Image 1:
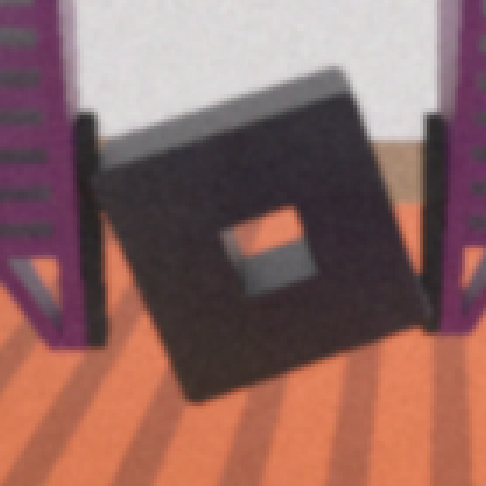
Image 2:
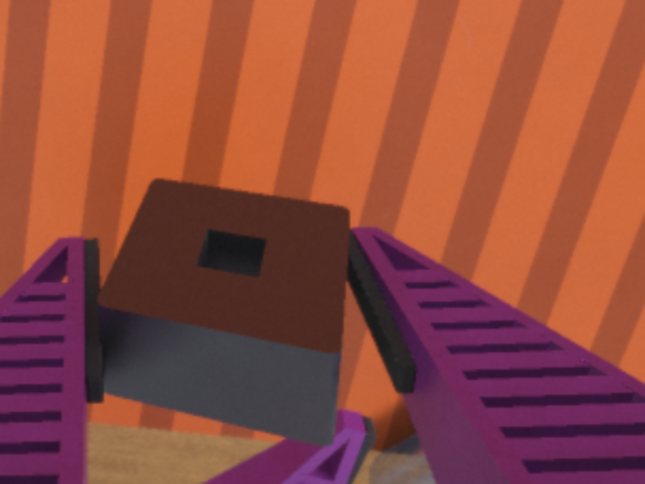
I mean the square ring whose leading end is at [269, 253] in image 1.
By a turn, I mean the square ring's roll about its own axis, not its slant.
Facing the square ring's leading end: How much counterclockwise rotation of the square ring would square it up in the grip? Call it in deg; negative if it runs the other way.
-19
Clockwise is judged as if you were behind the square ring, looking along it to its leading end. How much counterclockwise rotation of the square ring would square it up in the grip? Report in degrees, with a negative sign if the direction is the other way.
19
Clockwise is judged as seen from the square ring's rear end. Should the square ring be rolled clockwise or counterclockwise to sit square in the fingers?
Counterclockwise
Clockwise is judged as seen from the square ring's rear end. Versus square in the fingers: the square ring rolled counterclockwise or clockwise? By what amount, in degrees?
19° clockwise
